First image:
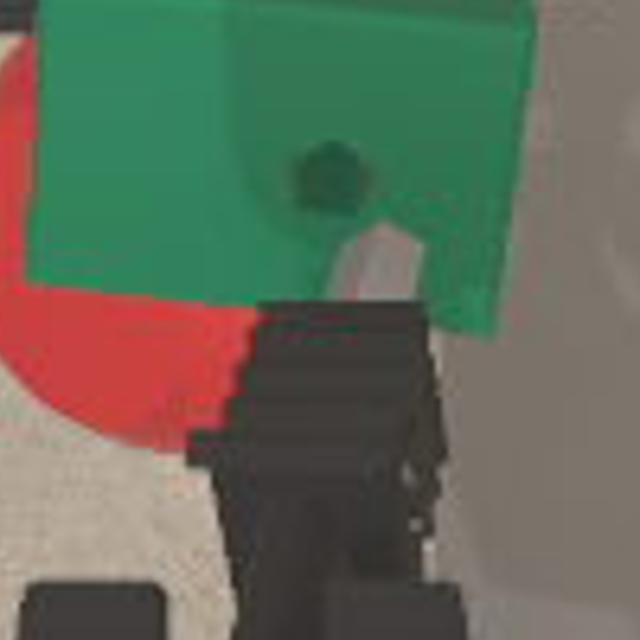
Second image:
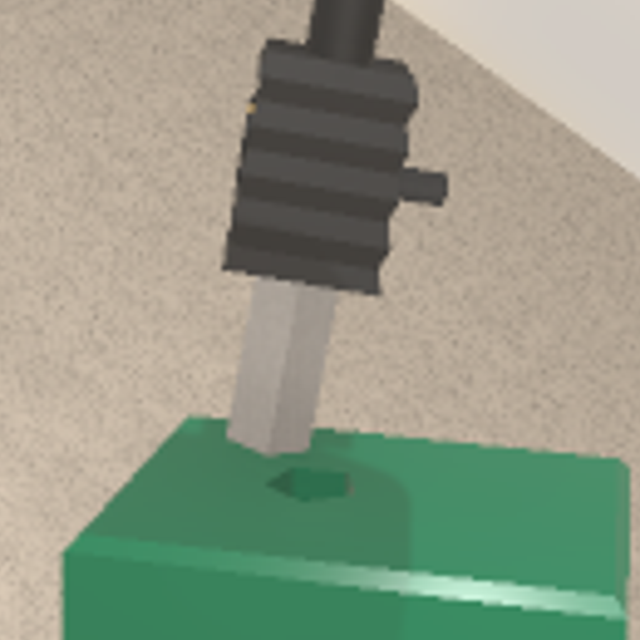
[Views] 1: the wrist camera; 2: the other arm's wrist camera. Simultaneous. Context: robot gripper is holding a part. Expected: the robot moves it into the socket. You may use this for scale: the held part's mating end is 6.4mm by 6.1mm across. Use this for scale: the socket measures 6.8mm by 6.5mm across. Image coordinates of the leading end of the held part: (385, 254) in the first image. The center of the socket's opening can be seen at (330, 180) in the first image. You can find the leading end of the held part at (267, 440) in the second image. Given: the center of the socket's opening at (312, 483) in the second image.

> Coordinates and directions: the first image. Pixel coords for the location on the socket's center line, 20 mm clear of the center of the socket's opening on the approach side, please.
(318, 352)
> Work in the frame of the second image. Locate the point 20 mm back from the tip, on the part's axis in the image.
(314, 187)
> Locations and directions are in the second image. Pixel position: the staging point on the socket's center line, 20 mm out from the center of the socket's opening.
(322, 214)
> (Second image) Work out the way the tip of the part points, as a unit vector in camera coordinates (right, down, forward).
[-0.18, 0.98, 0.11]
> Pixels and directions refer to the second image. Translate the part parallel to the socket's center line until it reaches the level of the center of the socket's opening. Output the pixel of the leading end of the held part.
(266, 453)
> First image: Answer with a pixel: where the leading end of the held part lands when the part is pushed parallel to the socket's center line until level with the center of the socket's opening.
(386, 246)
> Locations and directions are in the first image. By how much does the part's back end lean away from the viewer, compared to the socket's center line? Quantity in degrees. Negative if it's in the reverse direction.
1.4
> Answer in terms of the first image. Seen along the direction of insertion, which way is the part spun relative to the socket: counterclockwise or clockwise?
It's spun counterclockwise.
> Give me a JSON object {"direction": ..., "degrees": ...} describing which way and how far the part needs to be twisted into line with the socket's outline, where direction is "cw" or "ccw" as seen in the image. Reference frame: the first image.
{"direction": "cw", "degrees": 13.7}
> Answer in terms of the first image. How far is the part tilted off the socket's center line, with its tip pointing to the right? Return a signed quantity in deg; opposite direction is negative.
8.3
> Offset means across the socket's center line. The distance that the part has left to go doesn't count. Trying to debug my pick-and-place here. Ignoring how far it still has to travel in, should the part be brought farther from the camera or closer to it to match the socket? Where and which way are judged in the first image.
Closer
